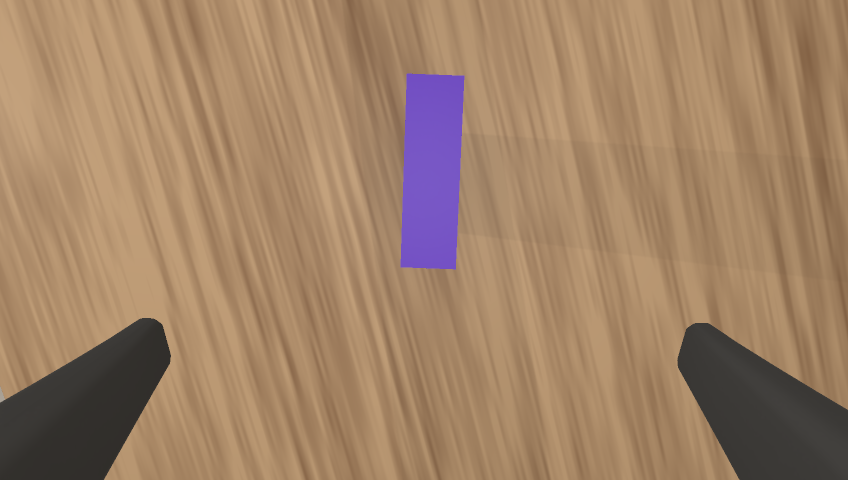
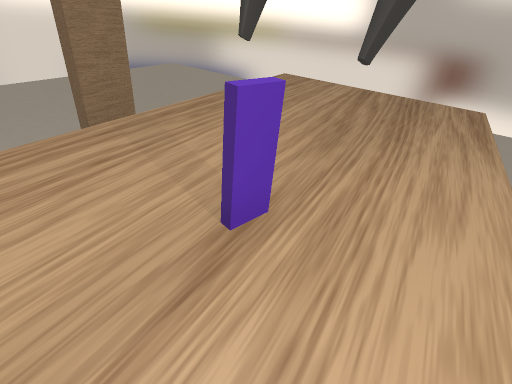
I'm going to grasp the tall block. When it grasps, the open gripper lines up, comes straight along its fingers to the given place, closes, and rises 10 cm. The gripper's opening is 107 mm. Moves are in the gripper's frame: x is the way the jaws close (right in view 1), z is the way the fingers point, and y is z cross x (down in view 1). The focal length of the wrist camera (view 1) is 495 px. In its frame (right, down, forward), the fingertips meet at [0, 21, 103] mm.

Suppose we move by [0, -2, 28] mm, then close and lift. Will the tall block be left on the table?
No.

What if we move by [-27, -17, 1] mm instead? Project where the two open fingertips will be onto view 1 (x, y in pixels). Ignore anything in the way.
[11, 267] and [560, 271]

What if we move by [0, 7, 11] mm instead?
[195, 334] and [653, 338]

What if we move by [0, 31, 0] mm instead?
[196, 445] and [651, 449]

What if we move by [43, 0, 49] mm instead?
[389, 238] and [748, 241]

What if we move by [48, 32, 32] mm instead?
[403, 363] and [767, 366]

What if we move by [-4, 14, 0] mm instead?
[164, 393] and [649, 397]
